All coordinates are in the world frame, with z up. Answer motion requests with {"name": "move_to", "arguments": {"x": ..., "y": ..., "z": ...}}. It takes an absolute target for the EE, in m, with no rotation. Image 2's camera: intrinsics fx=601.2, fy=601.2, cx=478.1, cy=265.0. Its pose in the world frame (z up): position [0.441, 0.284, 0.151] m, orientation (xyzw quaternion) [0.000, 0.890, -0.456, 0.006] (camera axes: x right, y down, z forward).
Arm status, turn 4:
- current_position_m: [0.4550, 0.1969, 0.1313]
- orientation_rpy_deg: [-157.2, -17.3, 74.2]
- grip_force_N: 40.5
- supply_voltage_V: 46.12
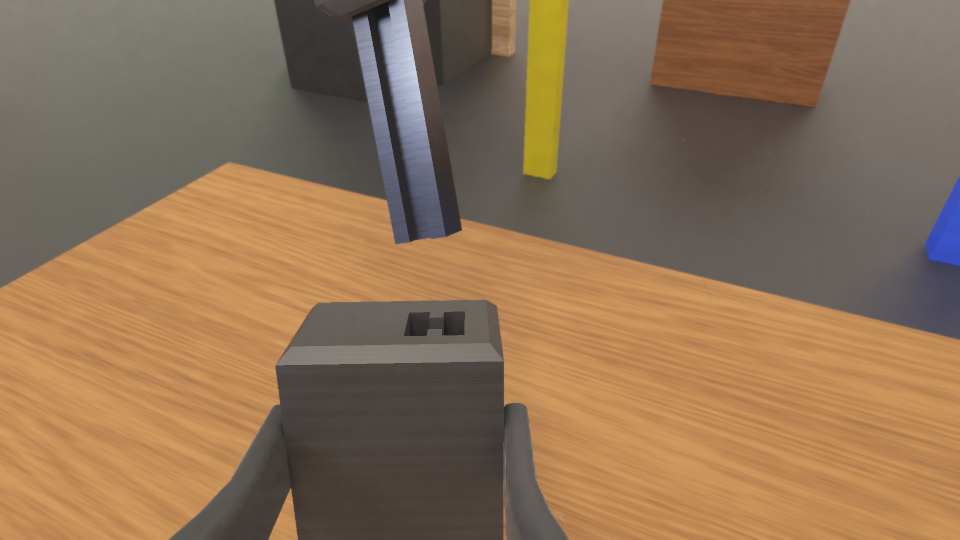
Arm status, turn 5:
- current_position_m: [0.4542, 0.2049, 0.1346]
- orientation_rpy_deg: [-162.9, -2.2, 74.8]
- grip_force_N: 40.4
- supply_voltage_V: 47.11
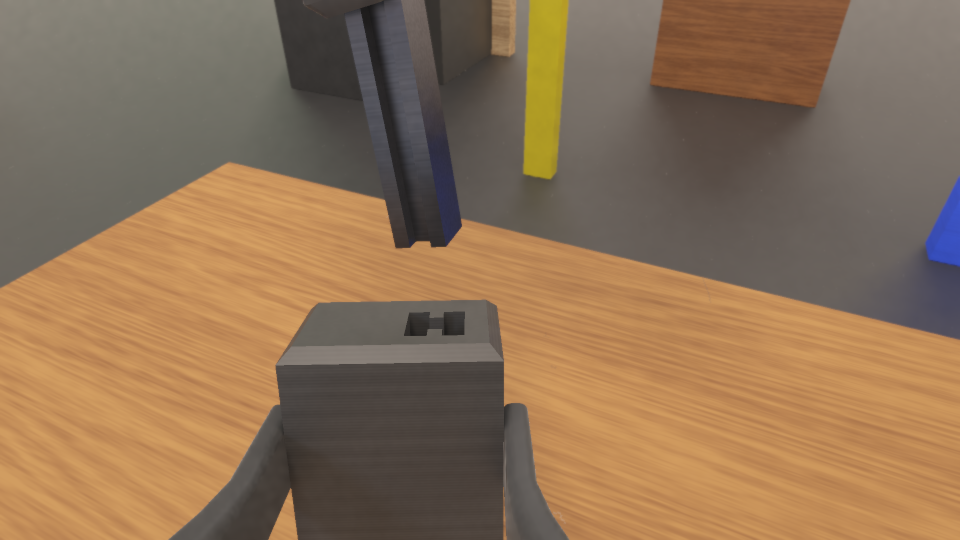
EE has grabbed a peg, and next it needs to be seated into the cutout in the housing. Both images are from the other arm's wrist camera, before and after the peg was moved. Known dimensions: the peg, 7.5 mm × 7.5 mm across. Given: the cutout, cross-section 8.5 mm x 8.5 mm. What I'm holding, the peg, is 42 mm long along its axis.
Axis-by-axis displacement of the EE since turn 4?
[-0.0008, 0.0080, 0.0033]
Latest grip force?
40.4 N
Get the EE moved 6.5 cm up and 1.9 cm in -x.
{"name": "move_to", "arguments": {"x": 0.4352, "y": 0.2049, "z": 0.1996}}
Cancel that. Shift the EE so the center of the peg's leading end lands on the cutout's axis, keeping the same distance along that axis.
{"name": "move_to", "arguments": {"x": 0.4536, "y": 0.2065, "z": 0.1351}}
